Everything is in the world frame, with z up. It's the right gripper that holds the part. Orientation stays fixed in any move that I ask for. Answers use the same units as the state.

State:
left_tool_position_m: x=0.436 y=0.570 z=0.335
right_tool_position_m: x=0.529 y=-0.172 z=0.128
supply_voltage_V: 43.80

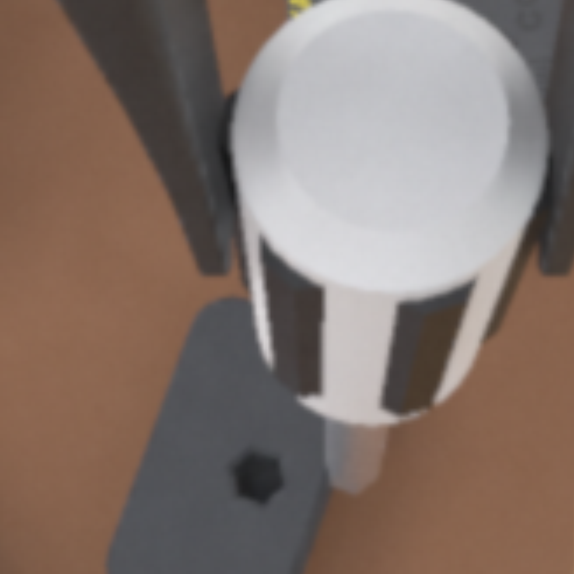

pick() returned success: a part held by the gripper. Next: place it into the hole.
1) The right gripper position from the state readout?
x=0.529 y=-0.172 z=0.128
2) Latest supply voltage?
43.80 V
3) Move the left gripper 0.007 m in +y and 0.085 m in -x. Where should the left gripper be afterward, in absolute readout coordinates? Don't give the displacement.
x=0.351 y=0.577 z=0.335
